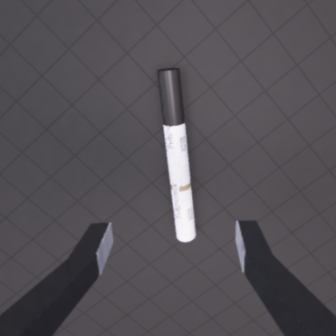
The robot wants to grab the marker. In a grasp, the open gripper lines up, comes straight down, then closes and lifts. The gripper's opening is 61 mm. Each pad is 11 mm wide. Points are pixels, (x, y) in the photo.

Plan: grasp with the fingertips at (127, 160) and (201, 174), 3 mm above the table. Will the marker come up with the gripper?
Yes.
